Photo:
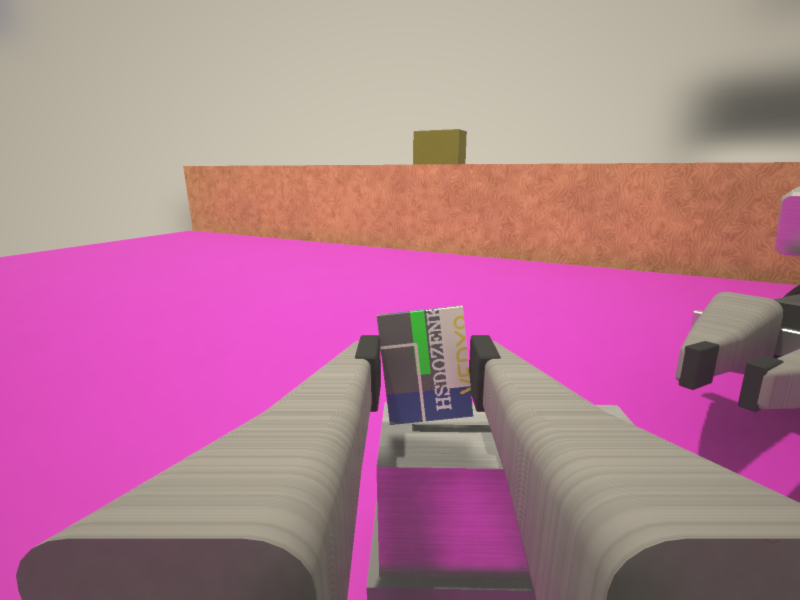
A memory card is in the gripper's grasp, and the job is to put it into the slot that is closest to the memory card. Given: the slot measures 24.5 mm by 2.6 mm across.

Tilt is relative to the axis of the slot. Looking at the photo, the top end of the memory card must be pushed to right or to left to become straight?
right
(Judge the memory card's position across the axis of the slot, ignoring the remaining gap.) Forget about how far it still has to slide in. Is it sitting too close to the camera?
Yes
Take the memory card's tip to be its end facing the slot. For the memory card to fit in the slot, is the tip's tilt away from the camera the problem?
No
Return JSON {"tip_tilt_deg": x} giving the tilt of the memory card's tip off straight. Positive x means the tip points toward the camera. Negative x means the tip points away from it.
{"tip_tilt_deg": 10}
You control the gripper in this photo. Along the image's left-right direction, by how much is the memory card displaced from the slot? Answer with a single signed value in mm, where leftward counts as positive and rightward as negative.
+7.1 mm
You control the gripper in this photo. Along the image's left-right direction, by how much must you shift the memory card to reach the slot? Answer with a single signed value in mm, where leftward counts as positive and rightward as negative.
-7.1 mm
